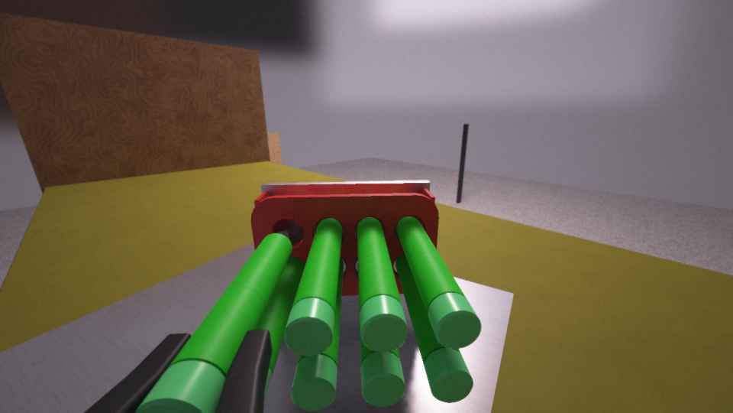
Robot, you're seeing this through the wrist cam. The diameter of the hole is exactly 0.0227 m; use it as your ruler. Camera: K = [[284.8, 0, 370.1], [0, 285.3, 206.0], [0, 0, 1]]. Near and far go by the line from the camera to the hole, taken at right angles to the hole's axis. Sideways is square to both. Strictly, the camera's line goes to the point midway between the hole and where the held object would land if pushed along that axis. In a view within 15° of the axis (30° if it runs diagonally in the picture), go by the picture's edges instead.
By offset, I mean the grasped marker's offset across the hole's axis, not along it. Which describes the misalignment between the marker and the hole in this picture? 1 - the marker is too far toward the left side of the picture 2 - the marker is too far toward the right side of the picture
1
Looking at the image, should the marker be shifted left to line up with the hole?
No
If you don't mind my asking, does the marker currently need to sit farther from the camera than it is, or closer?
farther
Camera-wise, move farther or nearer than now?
Farther
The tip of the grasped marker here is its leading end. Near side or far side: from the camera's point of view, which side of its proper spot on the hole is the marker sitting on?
Near side
